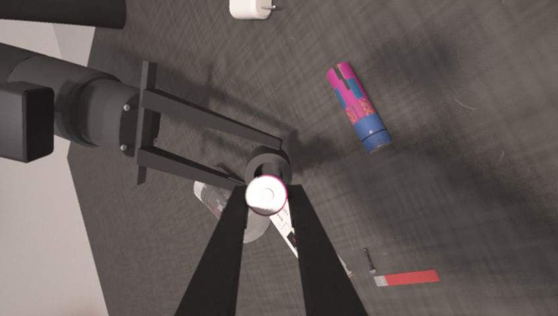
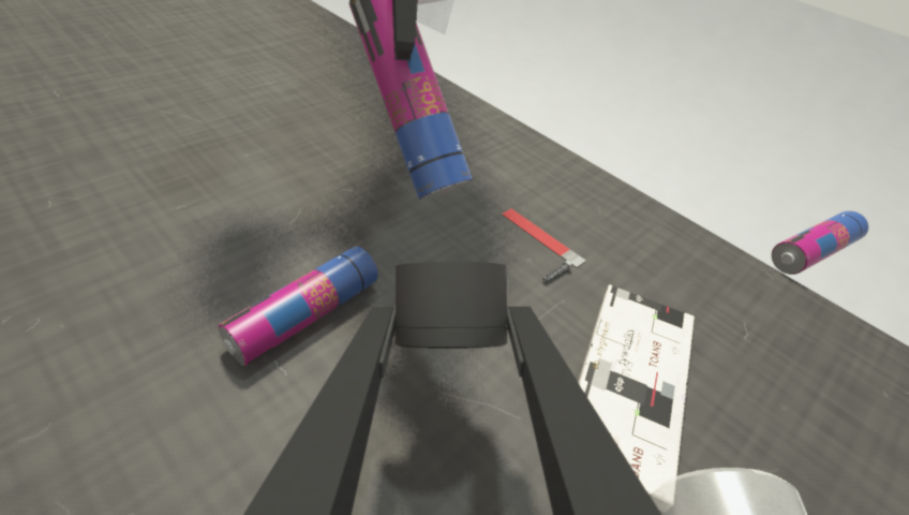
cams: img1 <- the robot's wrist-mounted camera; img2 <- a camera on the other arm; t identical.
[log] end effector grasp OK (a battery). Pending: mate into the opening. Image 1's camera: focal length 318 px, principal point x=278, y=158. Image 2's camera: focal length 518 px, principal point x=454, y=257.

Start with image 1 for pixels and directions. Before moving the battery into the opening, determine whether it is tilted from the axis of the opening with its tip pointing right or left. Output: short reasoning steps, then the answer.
Tip at x=271, y=188
50 mm back along its center line: x=268, y=193
If it were straight, that would be at x=273, y=228
The difference has a component of 4.4 px left
At about 2.04 px/mm, that's 4.4 / 2.04 = 2.2 mm
Its tail end leans asin(2.2 / 50) = 3° that way, so its tip points right
Final answer: right
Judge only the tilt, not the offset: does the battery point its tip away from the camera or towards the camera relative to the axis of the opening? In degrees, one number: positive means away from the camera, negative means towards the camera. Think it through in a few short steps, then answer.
If it were straight, the battery would be seen about 23° from end-on
It's seen about 3° from end-on
Its tail end leans 23 - 3 = 20° towards the camera, so its tip points away from the camera
Final answer: 20
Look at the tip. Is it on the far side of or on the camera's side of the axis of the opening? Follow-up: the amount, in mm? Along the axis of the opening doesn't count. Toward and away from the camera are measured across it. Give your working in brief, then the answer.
Image 1: tip at x=271, y=188, opening at x=268, y=176
Image 2: tip at x=445, y=190, opening at x=451, y=266
Let g be the gap along the axis, d the offset away from image 1's camera, and s the offset to the right in image 1
s ≈ 2.1 mm
In image 1 it looks 7.9 mm out along the axis: 0.36 g + 0.93 d - 0.01 s = 7.9
In image 2 it looks 24.4 mm out along the axis: 1.0 g - 0.02 d - 0.08 s = 24.4
Solving: g = 24.5 mm, d = -1.0 mm
Final answer: camera's side, 1.0 mm
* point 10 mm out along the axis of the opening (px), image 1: x=268, y=181
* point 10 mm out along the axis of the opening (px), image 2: x=451, y=234
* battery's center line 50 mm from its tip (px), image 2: x=392, y=40
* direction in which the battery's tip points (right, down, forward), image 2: [0.34, 0.94, 0.03]
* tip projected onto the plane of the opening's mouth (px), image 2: x=446, y=267
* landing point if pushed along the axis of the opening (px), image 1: x=271, y=174
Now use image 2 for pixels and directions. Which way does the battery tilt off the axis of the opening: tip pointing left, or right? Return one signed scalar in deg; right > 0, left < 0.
20
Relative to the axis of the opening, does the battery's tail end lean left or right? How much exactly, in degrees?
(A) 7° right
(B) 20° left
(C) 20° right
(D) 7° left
B
